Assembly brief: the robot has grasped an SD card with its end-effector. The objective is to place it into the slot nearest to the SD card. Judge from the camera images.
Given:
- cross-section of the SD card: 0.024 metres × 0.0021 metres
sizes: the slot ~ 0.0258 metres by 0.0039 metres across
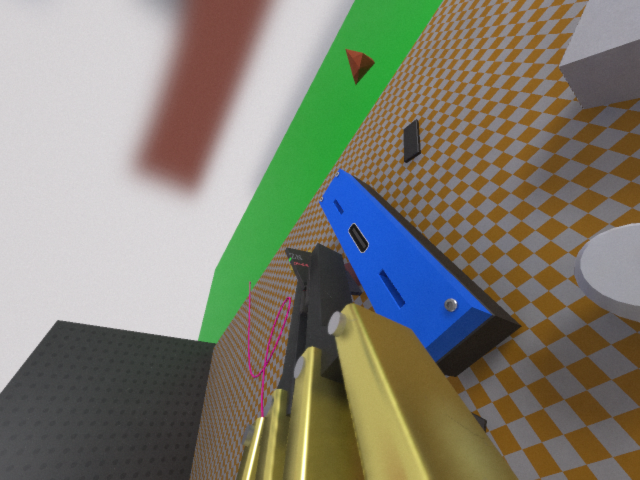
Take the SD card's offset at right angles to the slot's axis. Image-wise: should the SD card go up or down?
Up
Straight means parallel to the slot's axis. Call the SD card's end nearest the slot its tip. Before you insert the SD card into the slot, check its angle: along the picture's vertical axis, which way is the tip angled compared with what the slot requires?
Up
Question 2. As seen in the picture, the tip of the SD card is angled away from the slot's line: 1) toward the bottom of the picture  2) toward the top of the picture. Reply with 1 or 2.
2
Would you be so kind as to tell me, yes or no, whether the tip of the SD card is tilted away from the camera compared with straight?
Yes
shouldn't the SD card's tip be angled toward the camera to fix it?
yes
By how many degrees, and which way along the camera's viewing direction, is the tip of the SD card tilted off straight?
9° away from the camera
